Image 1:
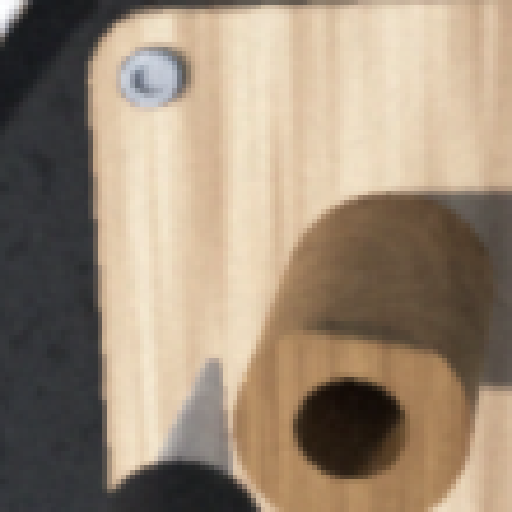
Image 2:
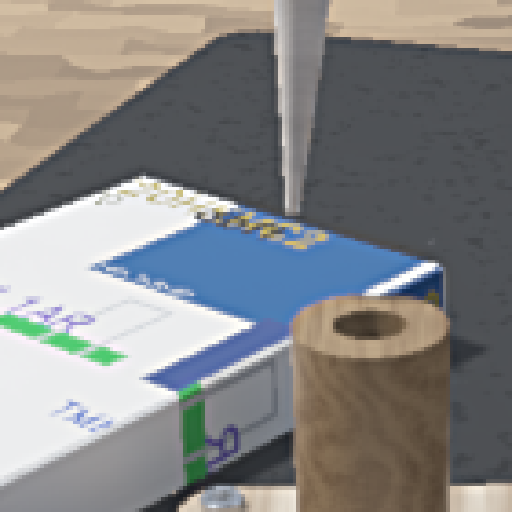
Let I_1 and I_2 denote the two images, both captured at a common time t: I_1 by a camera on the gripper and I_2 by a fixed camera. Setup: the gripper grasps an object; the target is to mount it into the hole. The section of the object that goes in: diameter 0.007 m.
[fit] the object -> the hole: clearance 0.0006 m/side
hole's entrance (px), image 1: [350, 429]
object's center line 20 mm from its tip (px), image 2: [300, 39]
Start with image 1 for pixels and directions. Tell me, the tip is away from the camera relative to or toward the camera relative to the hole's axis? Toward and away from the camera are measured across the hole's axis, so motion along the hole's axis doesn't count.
toward
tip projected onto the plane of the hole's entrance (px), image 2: [295, 294]
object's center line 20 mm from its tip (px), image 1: [192, 473]
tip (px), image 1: [212, 367]
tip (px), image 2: [292, 211]
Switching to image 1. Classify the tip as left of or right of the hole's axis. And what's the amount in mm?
left, 10.8 mm
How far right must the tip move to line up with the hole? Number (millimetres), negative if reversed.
10.8
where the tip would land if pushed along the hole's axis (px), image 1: [231, 321]
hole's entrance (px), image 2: [369, 324]
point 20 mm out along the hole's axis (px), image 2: [366, 152]
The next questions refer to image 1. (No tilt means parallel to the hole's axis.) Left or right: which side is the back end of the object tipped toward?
Right
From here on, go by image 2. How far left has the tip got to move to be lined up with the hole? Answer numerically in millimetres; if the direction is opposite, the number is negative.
-8.1
